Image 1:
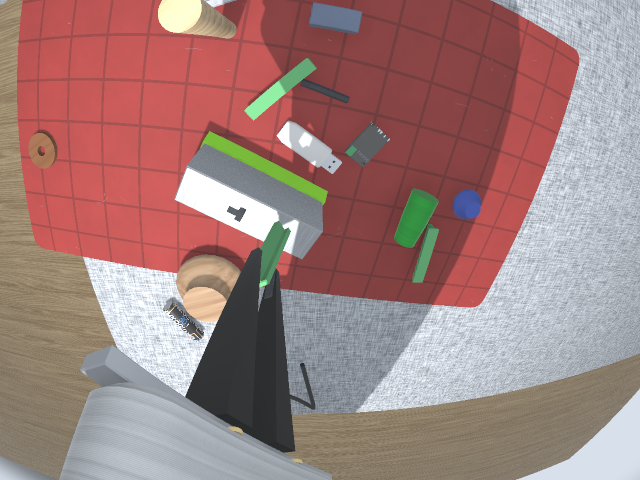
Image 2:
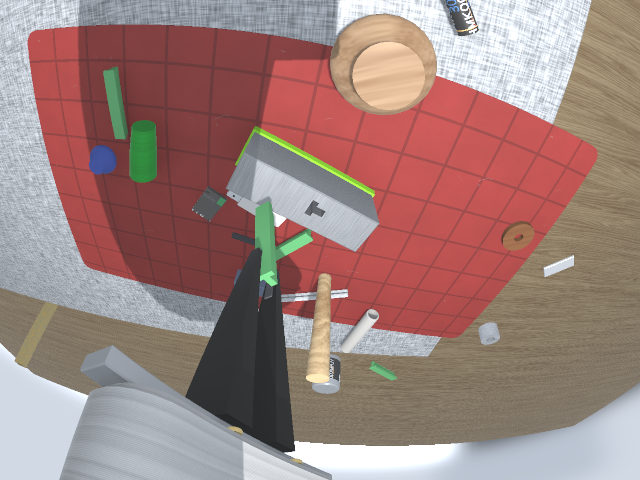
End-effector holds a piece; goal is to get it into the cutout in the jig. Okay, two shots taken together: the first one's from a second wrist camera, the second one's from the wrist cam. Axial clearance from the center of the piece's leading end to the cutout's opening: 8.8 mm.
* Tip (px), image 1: (280, 227)
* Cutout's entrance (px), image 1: (235, 212)
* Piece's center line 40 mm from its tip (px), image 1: (264, 260)
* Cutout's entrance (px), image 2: (316, 210)
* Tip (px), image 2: (266, 209)
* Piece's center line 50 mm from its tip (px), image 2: (268, 268)
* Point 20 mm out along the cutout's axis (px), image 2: (316, 227)
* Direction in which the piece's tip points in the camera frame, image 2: [-0.13, -0.69, 0.72]
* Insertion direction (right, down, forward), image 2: [0.00, -0.60, 0.80]
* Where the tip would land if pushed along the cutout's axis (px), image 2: (268, 202)
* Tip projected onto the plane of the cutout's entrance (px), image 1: (281, 220)
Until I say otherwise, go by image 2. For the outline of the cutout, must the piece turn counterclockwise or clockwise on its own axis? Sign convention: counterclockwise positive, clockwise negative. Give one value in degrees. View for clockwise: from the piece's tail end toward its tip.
30
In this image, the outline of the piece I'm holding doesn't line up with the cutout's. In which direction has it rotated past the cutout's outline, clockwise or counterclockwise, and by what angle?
Clockwise, 30°.
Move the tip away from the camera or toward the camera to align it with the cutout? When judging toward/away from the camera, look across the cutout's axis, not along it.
Away
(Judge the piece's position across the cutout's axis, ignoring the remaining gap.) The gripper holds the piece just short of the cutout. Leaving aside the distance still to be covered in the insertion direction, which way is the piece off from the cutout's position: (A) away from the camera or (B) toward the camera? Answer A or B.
B
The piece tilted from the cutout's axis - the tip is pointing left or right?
Left
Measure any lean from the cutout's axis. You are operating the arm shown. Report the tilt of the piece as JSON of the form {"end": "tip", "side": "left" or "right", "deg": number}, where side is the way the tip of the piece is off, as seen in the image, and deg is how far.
{"end": "tip", "side": "left", "deg": 8}
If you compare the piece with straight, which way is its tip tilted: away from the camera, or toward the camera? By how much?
Toward the camera, 6 degrees
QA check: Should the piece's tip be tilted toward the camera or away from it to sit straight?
The tip should be tilted 6° away from the camera.
